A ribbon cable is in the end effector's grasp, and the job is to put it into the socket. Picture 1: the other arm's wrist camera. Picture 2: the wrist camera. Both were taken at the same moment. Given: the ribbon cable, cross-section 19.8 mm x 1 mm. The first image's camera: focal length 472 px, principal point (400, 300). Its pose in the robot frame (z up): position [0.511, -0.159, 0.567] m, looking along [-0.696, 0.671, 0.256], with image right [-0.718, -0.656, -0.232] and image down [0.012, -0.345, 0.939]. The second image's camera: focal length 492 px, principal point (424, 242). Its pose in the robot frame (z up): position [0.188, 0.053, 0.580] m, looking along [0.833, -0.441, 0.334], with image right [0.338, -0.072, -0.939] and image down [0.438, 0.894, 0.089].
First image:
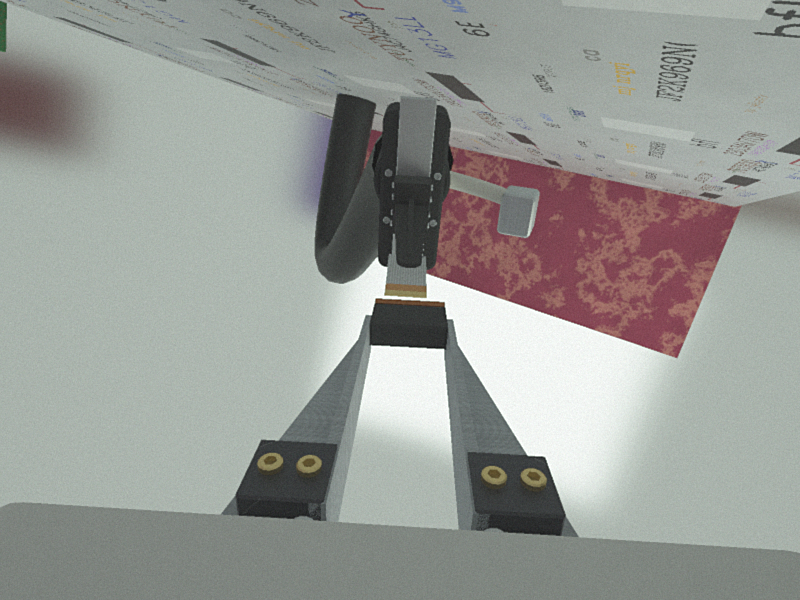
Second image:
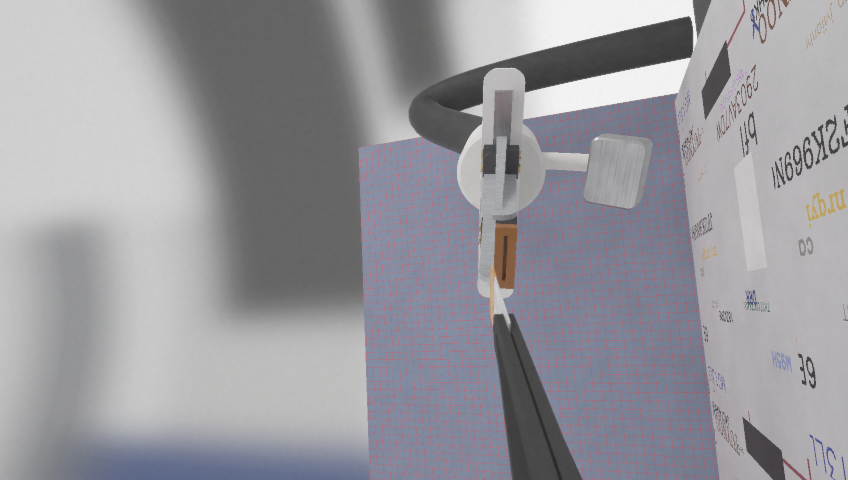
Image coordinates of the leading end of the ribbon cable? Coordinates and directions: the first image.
(405, 296)
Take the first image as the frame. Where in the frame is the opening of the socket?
(409, 310)
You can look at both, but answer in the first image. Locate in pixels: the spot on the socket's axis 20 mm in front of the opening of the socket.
(410, 291)
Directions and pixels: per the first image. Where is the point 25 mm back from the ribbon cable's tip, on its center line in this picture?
(406, 270)
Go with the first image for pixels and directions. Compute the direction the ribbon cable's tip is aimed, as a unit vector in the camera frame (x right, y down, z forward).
[-0.03, 0.52, -0.85]
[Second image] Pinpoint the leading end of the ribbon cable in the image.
(491, 289)
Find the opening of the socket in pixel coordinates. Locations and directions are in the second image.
(504, 258)
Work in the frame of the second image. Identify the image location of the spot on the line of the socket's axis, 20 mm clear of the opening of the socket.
(504, 278)
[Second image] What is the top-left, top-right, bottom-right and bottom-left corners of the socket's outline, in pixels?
(504, 236), (507, 236), (505, 280), (502, 280)
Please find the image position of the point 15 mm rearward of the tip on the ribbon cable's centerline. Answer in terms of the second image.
(496, 308)
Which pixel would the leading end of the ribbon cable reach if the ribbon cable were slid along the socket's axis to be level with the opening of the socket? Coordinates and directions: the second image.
(493, 263)
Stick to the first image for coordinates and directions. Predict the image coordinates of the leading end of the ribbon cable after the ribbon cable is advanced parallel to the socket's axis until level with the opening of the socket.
(403, 320)
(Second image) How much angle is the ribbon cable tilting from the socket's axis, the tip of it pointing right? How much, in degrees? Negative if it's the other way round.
-9
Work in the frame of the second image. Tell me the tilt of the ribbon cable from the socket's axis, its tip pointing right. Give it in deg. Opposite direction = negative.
-9
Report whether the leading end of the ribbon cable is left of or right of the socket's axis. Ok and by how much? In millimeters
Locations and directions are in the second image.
Left, 4.9 mm
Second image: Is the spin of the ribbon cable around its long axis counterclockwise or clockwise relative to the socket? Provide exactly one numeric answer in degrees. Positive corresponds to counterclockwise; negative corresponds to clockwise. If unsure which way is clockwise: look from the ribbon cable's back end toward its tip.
1
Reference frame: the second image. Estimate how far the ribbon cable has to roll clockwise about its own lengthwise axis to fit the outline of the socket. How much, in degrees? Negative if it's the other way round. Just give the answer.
1
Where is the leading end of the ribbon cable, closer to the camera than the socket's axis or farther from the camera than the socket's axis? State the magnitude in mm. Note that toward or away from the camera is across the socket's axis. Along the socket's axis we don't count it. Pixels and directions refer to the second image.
Farther, 2.2 mm
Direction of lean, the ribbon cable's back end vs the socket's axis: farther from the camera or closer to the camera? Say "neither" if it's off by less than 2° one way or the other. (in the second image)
neither
